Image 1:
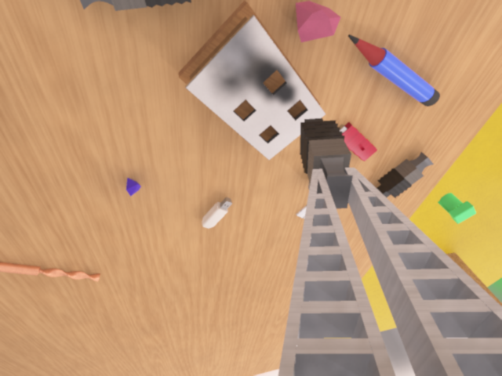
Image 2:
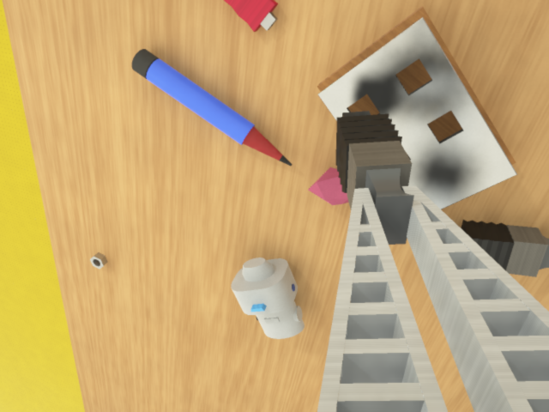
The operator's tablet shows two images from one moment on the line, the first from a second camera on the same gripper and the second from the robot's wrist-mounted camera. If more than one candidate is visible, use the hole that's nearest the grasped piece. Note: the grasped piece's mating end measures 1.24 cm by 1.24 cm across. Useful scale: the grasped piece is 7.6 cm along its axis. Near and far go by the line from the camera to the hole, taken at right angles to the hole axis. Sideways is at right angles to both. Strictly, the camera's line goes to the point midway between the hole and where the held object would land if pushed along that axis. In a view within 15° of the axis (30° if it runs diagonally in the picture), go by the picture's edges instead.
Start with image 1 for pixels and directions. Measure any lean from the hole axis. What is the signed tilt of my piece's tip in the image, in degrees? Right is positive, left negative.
7°
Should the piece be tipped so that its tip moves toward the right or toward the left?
Its tip should move toward the left.
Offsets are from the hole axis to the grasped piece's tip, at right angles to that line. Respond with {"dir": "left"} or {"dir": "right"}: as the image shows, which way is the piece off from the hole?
{"dir": "right"}
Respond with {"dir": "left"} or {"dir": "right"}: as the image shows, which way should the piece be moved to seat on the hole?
{"dir": "left"}
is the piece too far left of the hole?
no
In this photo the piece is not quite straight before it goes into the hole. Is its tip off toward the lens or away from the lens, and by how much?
Away from the lens, 15°
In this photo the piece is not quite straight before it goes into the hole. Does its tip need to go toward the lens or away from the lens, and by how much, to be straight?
Toward the lens, 15°
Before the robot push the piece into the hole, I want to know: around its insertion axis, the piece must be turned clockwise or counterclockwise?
Counterclockwise
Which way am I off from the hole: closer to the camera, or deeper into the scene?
Deeper into the scene.
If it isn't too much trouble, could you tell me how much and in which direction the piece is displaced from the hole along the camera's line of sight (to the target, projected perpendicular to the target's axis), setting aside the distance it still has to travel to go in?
1.7 mm away from the camera
